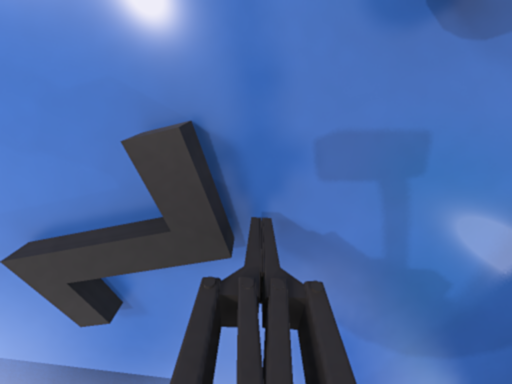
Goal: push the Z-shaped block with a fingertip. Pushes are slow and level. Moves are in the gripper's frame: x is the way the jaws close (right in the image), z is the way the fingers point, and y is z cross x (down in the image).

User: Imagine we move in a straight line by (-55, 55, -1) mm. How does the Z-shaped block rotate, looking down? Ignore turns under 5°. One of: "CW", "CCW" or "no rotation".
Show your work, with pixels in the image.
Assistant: The push goes from (260, 232) to (185, 284).
In the image, it goes mostly left.
The center of mass is at (122, 249). Projected to the push's height, it's at (118, 253).
The push's line passes below the center of mass.
Pushing left, below the center of mass, turns it clockwise.
Answer: CW

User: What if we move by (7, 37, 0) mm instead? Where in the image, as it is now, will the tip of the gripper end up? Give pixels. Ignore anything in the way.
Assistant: (267, 271)

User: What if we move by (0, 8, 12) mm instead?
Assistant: (259, 229)
